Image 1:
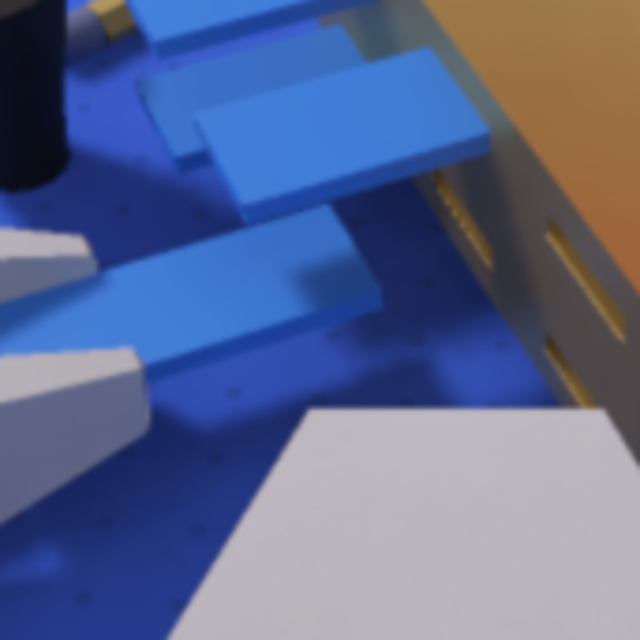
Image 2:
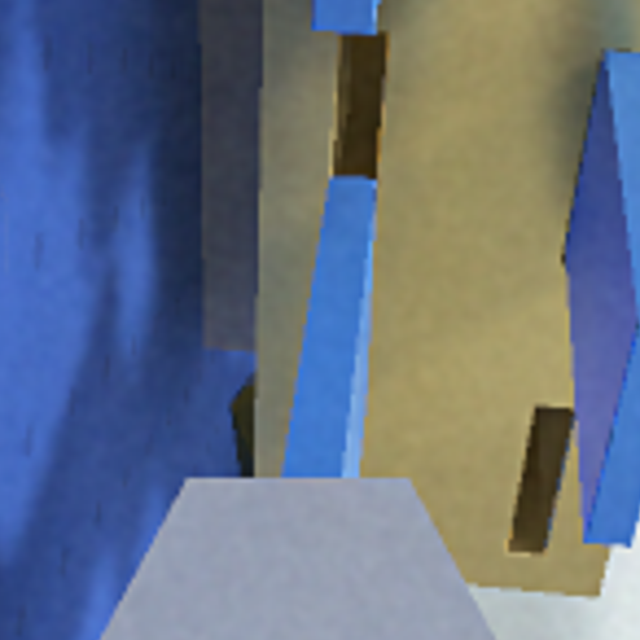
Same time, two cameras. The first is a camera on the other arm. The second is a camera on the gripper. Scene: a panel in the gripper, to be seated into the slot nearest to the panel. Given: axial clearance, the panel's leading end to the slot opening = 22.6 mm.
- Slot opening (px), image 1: [461, 214]
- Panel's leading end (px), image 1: [356, 254]
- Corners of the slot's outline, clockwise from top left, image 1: [432, 161], [491, 249], [491, 269], [433, 181]
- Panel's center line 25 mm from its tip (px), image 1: [227, 294]
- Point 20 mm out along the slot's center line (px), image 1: [363, 244]
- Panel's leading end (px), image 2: [349, 289]
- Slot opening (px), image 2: [356, 144]
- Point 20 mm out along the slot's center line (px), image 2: [342, 248]
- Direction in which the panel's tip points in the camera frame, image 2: [0.10, -0.65, 0.75]
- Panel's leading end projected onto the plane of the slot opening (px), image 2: [364, 169]
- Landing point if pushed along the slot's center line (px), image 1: [468, 219]
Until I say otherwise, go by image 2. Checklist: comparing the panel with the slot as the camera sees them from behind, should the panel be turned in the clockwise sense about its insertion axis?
Yes
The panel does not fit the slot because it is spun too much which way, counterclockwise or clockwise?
counterclockwise
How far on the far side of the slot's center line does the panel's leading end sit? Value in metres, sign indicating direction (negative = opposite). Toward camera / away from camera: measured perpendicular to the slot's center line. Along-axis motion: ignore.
+0.0031
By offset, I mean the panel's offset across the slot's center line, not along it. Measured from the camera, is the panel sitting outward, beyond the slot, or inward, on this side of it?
Outward
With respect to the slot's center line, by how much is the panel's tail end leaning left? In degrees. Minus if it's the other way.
0
